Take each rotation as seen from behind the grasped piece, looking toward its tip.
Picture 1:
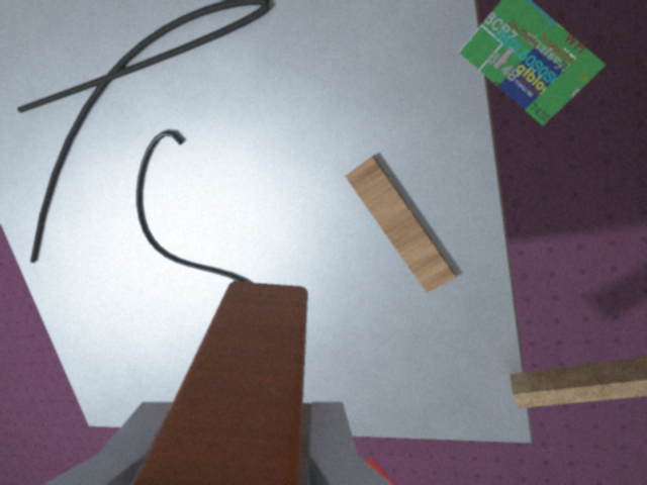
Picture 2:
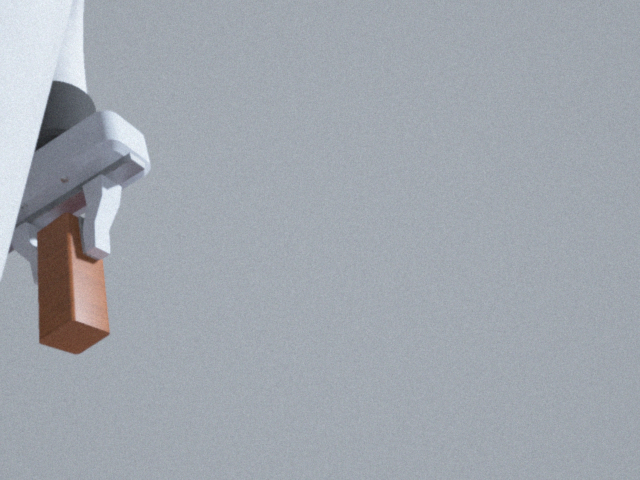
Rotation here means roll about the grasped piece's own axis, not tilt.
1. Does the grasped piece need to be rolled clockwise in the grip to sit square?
no
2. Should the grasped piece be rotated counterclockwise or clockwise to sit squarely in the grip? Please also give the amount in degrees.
5° counterclockwise
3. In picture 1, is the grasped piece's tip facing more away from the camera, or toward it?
away
